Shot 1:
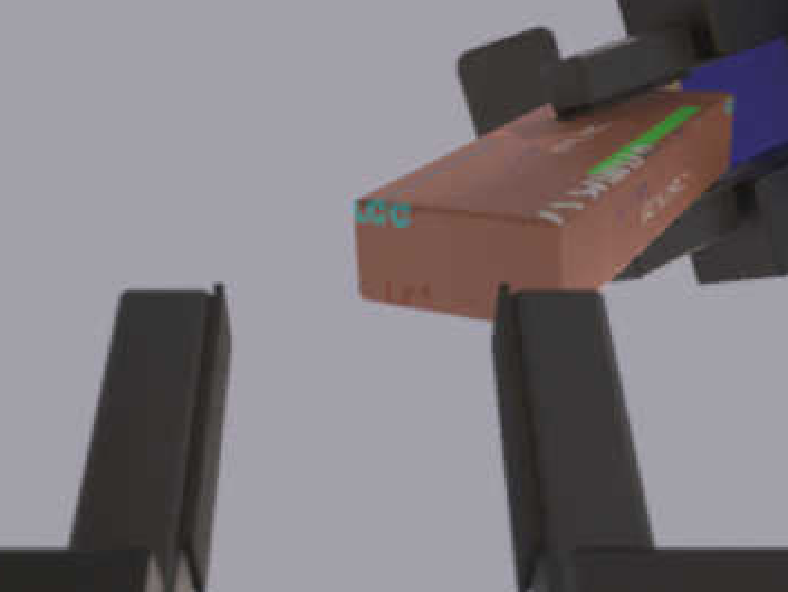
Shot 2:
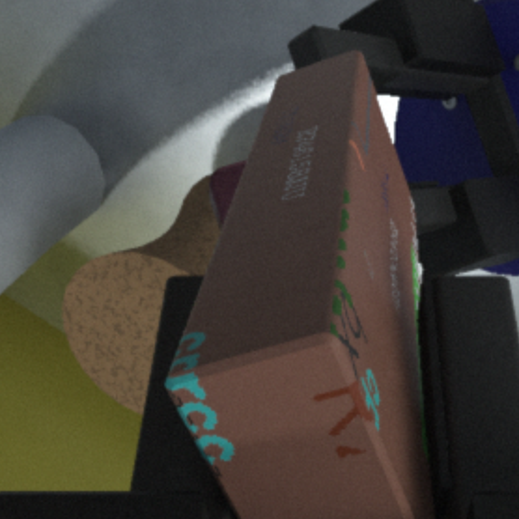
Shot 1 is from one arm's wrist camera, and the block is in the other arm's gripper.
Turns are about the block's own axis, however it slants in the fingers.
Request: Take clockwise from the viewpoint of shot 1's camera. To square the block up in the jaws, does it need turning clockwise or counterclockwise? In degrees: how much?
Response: 20° counterclockwise
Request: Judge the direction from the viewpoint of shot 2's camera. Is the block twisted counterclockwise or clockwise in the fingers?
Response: Counterclockwise
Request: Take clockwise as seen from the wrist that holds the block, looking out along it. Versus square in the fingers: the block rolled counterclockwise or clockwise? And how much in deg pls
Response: 20° counterclockwise
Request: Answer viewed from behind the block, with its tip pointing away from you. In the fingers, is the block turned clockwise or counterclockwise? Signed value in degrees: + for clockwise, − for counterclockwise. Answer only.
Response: -20
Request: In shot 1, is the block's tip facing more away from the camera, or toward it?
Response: Toward
